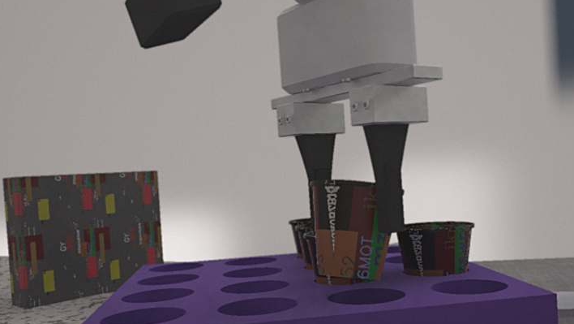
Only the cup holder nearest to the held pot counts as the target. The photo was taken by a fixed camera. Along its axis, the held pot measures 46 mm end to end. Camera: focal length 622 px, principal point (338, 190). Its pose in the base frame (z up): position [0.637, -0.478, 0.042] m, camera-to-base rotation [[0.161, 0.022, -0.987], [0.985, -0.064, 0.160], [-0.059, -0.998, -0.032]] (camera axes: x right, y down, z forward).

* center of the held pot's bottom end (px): (349, 277)
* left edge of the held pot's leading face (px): (317, 274)
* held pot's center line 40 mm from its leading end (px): (356, 198)
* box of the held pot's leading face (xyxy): [317, 274, 380, 280]
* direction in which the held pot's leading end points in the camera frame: [-0.09, 0.99, -0.12]
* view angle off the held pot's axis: 89 deg
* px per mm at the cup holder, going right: 2.0
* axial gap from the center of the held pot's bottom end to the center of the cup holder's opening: 9.9 mm
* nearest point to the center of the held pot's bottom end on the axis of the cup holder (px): (365, 276)
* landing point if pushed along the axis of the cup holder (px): (350, 296)
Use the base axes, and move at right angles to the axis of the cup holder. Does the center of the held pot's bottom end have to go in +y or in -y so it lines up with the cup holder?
+y
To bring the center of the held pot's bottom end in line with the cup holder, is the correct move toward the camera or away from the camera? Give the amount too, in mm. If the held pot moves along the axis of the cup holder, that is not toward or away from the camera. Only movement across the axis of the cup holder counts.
Can't tell exactly from this view: somewhere between 3.0 mm toward and 8.0 mm away. A closer look or another angle would help.
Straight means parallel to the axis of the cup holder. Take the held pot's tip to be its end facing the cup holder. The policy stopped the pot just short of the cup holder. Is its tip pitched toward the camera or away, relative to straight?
Its tip is pitched toward the camera.
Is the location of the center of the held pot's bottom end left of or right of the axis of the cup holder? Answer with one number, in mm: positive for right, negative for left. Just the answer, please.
-8.2
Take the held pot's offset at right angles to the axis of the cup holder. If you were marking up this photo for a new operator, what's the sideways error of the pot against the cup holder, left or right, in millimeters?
Left, 8.2 mm
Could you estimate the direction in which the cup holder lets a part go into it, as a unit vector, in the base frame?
[0.00, 0.00, -1.00]
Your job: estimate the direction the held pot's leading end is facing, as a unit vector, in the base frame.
[0.12, -0.17, -0.98]
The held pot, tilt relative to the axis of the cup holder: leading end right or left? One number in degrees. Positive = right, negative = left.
-8
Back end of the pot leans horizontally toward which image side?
Right
